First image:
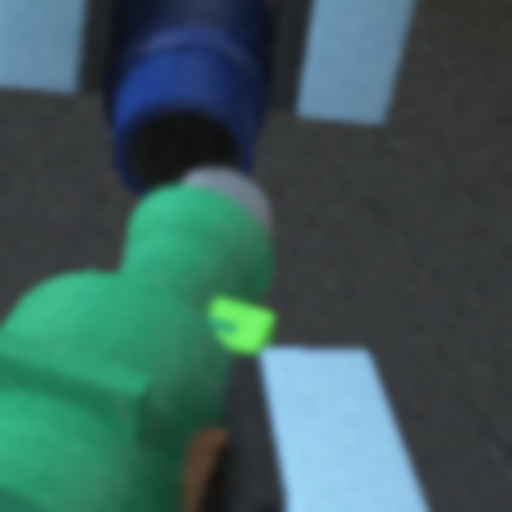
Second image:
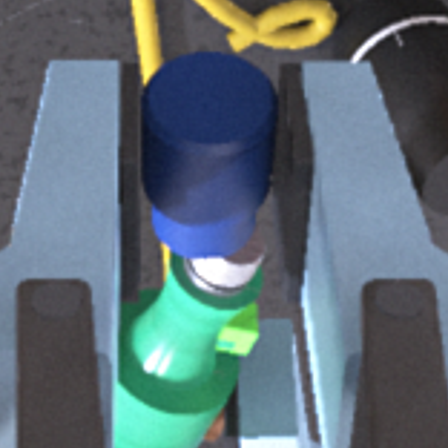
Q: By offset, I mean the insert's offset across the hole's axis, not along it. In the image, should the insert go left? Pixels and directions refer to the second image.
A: Yes

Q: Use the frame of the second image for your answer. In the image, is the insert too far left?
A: No

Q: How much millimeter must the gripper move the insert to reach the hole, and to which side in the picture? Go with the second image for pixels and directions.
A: 4.1 mm to the left

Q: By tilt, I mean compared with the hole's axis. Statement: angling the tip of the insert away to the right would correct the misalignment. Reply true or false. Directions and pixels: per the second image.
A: false

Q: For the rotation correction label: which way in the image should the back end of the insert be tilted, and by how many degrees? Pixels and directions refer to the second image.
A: Right, 17°

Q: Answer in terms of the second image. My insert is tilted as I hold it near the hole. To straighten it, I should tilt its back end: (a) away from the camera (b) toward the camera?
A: a

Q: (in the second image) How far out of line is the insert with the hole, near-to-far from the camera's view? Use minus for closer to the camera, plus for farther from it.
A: +1.6 mm
